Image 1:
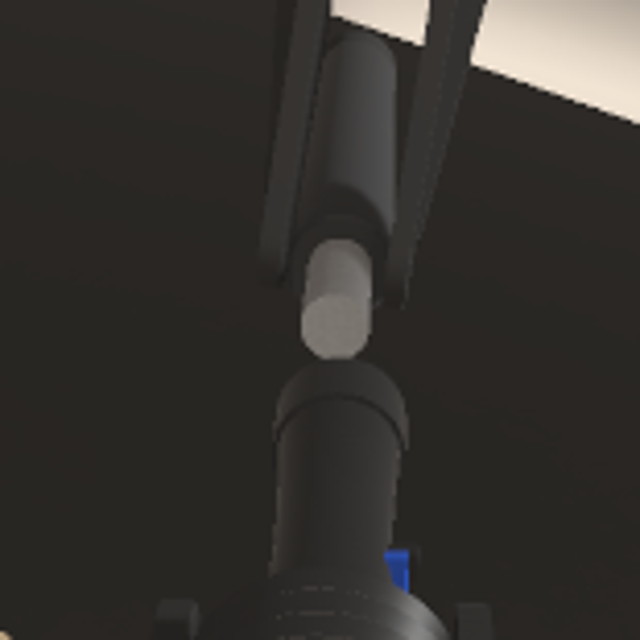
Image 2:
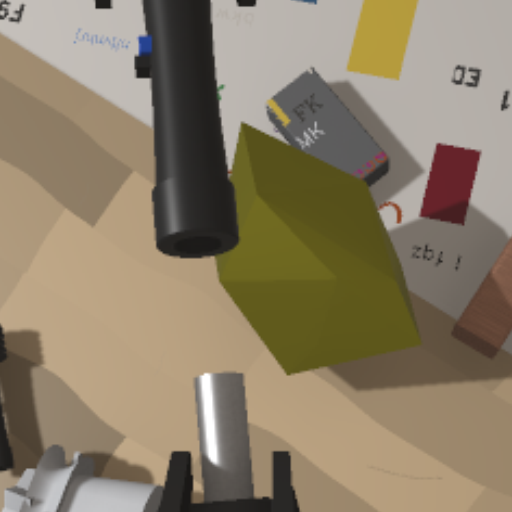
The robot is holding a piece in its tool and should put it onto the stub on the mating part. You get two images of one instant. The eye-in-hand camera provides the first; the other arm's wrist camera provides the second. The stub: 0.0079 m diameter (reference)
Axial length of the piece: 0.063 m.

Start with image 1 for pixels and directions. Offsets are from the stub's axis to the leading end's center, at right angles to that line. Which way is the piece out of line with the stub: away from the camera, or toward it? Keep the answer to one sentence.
It is out of line away from the camera.

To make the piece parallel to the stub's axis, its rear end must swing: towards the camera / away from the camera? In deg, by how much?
Towards, 1 deg

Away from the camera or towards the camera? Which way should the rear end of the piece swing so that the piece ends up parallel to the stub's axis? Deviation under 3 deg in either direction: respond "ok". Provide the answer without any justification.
ok

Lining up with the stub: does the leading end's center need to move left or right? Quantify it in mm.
Left, 1.5 mm

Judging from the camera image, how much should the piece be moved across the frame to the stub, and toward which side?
1.5 mm toward the left
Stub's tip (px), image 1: (335, 327)
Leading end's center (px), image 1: (341, 416)
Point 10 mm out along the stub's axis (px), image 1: (332, 361)
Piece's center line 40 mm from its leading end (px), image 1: (327, 624)
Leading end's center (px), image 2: (198, 245)
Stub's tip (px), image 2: (218, 376)
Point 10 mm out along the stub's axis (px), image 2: (213, 314)
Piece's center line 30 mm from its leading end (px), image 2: (182, 65)
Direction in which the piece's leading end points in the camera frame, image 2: [0.09, 0.99, -0.07]
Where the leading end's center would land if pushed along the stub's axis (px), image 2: (209, 378)
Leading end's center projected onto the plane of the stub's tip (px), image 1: (346, 338)

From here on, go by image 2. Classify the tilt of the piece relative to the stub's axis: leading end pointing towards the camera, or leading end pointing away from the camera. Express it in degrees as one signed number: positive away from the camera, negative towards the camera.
-1
